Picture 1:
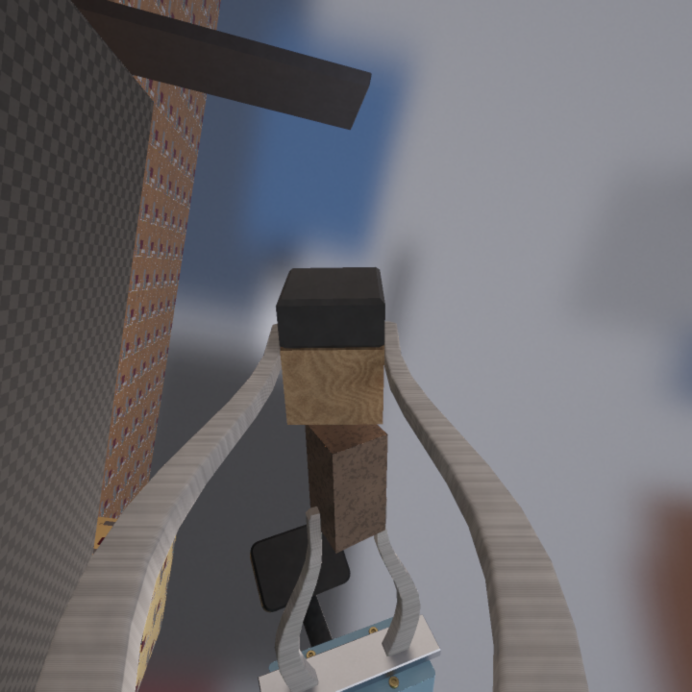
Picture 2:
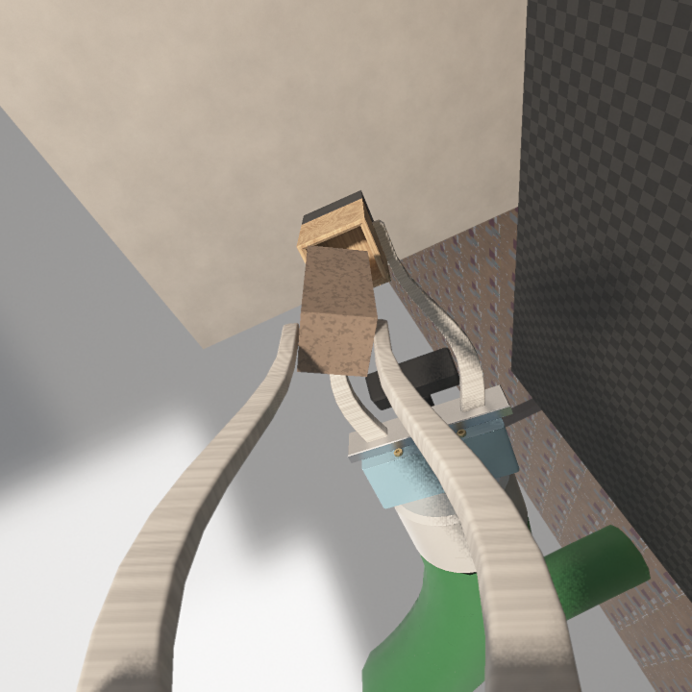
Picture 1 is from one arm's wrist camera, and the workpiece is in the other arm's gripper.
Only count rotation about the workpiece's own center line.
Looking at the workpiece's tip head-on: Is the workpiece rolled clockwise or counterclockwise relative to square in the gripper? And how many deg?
10° counterclockwise

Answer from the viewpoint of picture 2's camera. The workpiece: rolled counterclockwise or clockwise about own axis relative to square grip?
Clockwise
